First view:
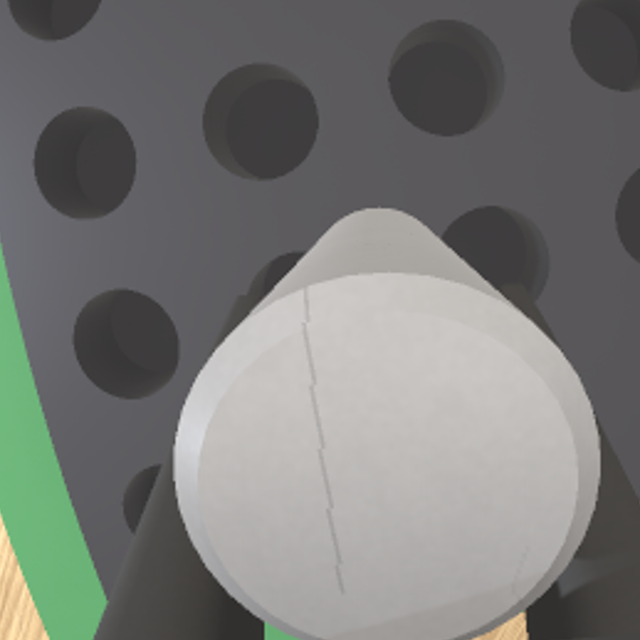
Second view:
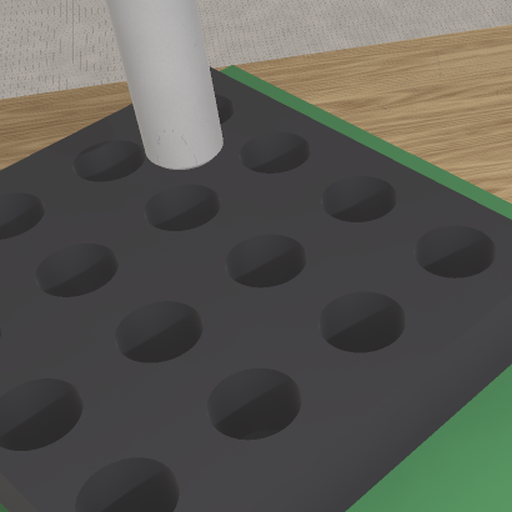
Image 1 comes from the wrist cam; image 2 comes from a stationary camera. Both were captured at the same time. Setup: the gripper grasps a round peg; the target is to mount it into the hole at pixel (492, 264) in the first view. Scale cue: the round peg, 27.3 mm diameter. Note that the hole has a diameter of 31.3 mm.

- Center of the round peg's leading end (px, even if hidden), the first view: [378, 273]
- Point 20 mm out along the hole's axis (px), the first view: [505, 273]
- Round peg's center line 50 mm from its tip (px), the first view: [380, 316]
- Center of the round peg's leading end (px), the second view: [185, 150]
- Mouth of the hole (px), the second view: [182, 207]
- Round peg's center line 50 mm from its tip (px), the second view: [154, 14]
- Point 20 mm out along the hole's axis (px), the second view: [172, 165]
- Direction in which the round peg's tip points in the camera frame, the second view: [0.03, 0.68, 0.73]
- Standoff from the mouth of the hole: 44.5 mm
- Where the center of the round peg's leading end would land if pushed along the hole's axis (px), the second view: [207, 248]
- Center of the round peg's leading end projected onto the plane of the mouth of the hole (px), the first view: [378, 253]
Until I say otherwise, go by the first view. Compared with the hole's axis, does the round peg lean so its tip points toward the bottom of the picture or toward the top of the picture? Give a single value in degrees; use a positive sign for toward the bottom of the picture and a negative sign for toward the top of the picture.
0
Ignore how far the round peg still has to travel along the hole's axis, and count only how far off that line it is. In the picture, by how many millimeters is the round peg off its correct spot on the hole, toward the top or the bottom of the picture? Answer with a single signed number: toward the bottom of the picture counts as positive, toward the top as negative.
-3.4 mm
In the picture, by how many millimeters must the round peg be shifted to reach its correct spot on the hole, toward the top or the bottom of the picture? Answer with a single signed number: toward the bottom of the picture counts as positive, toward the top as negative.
+3.4 mm
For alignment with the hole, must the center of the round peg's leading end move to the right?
Yes
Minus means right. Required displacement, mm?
-30.2 mm
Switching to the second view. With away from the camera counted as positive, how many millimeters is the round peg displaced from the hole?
-29.8 mm
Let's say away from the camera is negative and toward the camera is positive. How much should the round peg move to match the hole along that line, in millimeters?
-29.8 mm
